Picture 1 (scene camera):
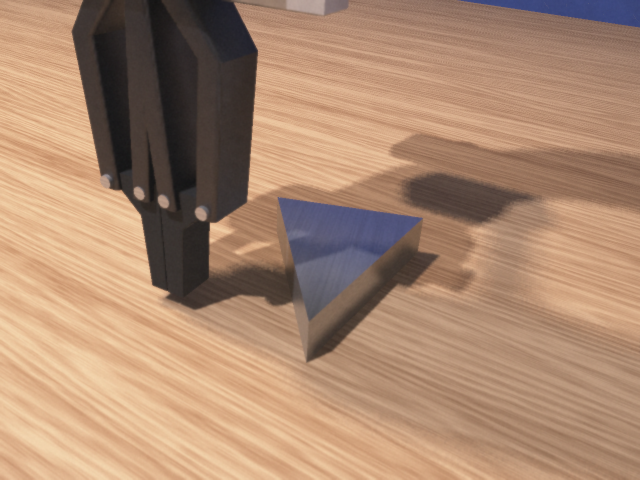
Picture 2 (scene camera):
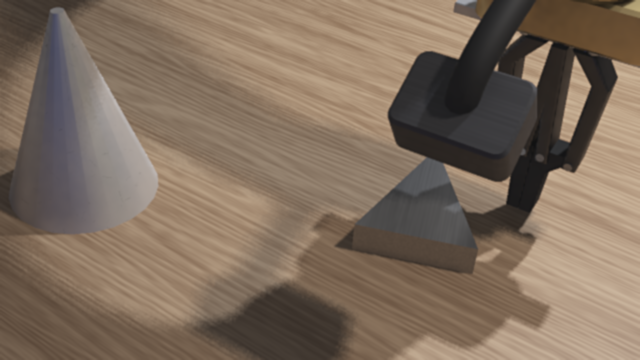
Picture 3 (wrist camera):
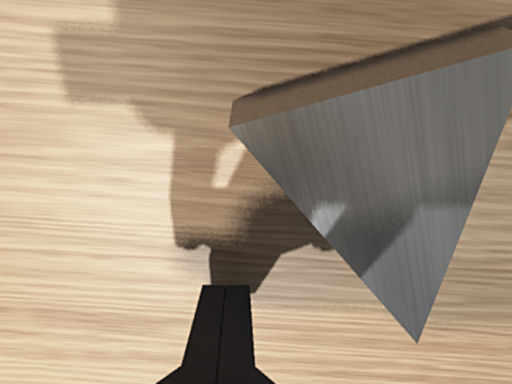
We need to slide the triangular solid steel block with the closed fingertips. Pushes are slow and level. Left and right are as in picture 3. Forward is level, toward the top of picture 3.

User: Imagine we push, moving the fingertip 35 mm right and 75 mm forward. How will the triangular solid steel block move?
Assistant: It slides, and turns clockwise by about 45° (seen from above).
